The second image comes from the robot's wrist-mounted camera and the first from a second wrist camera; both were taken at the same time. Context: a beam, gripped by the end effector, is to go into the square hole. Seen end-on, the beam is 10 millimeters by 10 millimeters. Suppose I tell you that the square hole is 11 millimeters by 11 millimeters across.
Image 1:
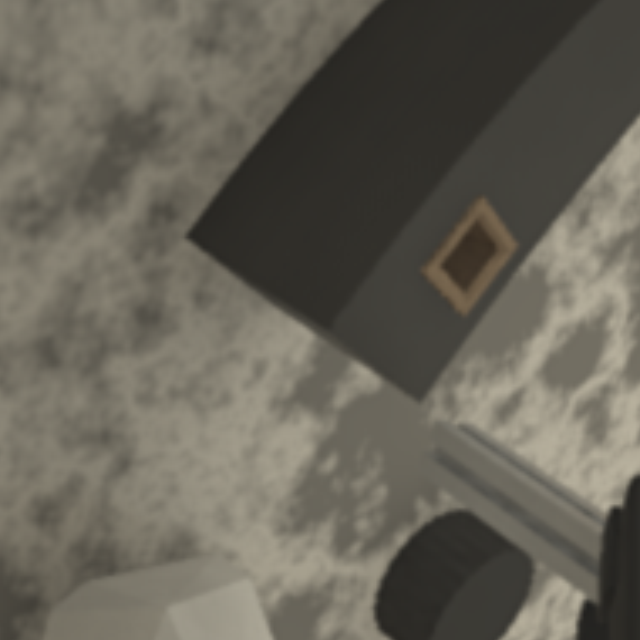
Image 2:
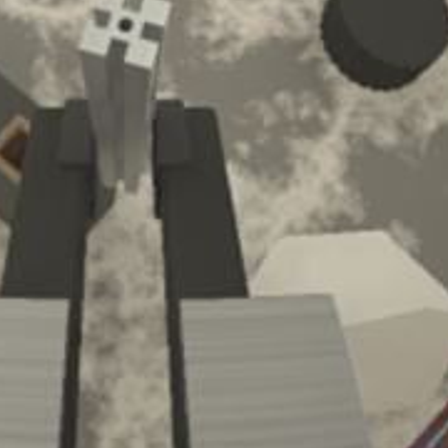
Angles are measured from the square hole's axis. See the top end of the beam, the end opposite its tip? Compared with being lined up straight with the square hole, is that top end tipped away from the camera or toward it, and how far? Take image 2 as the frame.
Toward the camera, 3 degrees.
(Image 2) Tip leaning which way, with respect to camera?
Away from the camera.
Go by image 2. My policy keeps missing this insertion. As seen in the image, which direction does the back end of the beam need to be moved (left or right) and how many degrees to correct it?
Right, 2 degrees
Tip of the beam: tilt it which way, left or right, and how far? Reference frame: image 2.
2° to the left
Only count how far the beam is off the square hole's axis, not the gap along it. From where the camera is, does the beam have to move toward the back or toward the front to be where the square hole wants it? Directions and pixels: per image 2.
back
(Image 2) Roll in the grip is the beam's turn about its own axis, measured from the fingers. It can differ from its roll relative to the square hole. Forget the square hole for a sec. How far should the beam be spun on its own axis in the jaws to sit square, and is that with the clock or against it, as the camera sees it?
17 degrees against the clock
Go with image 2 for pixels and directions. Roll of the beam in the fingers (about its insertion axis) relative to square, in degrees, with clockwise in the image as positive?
17°
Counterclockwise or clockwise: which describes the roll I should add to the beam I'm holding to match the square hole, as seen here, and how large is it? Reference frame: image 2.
Clockwise, 23°.
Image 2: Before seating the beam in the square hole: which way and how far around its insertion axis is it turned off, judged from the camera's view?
counterclockwise 23°
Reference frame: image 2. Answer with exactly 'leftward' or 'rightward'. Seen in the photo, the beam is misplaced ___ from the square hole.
rightward
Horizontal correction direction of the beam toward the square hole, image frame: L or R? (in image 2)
L
